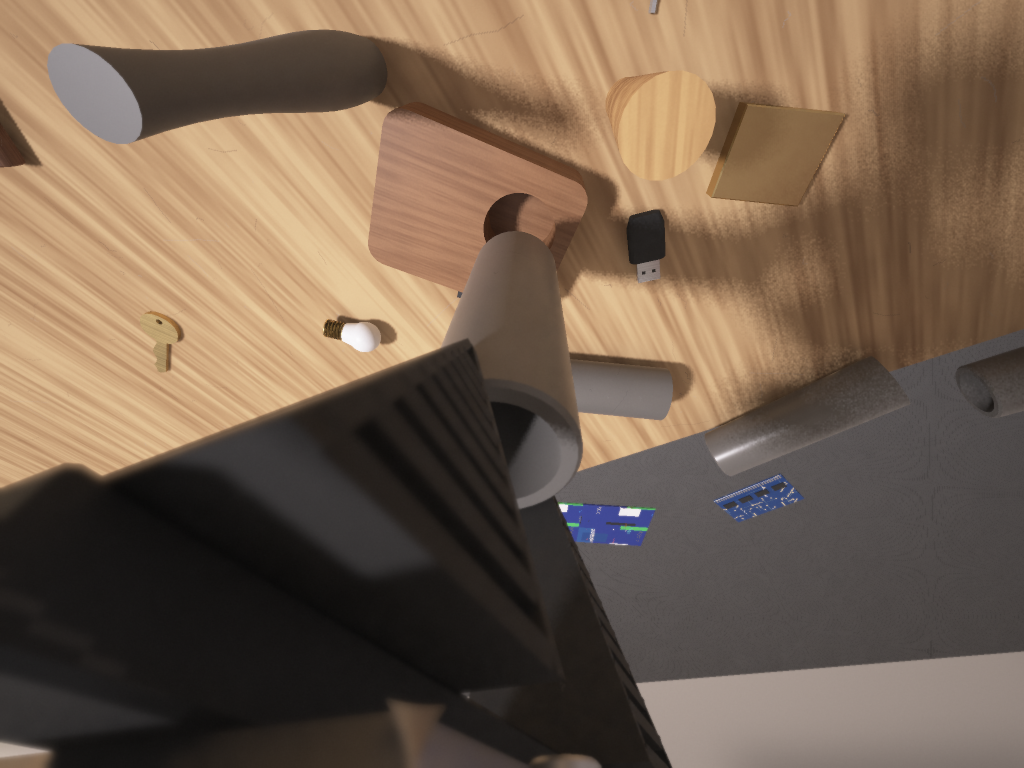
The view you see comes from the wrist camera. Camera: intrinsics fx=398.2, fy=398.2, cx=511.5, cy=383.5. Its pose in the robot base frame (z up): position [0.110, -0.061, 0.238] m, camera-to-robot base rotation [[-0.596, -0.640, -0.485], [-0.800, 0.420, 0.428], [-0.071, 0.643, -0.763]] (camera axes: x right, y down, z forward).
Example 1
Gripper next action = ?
Swing the gripped pipe's tail end 7° away from the viewer, pivoting on its tip. Move the gripped pipe 1.1 mm to the left and 5.1 mm toward the viewer. Then push it straight in.

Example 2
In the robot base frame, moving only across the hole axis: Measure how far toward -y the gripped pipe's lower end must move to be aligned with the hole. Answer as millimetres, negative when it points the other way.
+2.8

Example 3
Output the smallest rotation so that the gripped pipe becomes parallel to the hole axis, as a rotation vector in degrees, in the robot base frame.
[-5, -4, 0]

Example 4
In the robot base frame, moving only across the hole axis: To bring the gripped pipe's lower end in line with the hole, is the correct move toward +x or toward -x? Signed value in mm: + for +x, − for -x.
+4.4

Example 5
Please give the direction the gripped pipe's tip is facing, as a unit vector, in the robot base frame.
[-0.07, 0.09, -0.99]

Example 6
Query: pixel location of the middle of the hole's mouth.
[519, 231]

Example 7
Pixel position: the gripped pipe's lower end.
[515, 273]

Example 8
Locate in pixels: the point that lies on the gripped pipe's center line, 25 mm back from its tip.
[512, 295]

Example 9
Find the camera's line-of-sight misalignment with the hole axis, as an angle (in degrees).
19°

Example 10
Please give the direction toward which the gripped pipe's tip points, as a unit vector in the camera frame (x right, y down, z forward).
[0.04, -0.55, 0.83]

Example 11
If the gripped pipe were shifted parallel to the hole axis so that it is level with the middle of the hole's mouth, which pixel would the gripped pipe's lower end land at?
[519, 242]

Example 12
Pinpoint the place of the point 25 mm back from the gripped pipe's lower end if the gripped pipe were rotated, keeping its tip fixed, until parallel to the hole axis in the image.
[510, 302]

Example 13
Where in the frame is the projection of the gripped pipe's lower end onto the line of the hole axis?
[514, 261]
